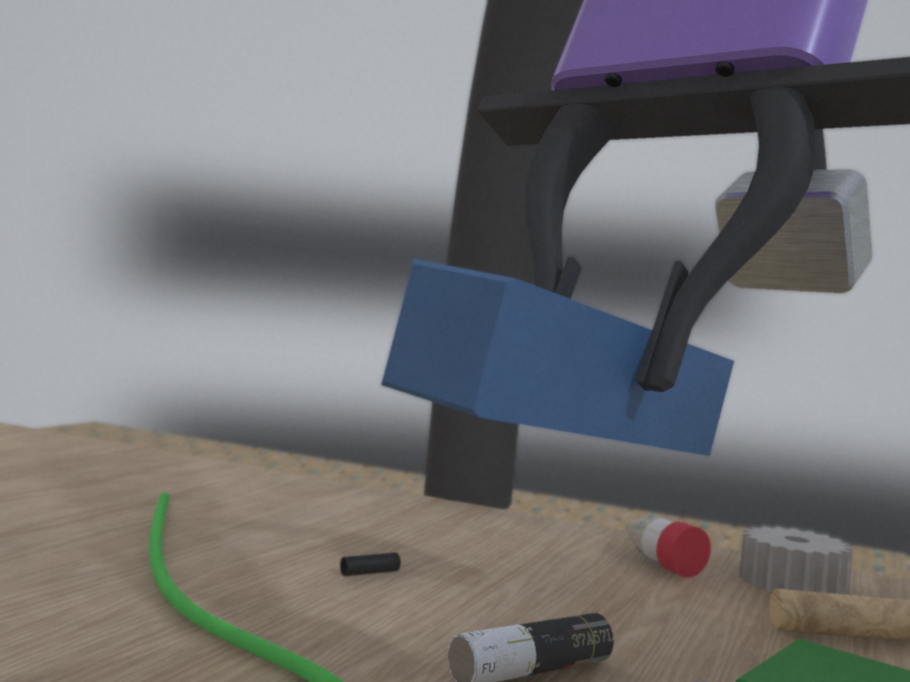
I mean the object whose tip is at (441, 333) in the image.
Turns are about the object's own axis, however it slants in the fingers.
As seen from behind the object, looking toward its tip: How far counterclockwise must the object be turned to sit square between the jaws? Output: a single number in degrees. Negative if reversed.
-6.1
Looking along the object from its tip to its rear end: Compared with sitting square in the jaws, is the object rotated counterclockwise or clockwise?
Clockwise
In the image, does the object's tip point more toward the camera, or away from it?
Toward
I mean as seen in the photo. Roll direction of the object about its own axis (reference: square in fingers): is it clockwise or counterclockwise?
Clockwise
